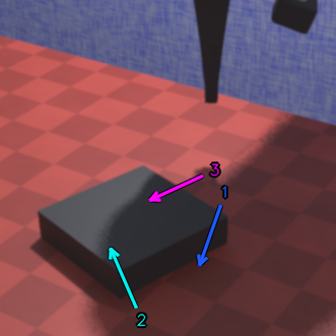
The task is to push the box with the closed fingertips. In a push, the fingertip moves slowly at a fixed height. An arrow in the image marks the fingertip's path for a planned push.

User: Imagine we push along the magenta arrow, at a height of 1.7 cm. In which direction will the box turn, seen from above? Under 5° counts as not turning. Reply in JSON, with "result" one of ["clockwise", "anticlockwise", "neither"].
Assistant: {"result": "anticlockwise"}
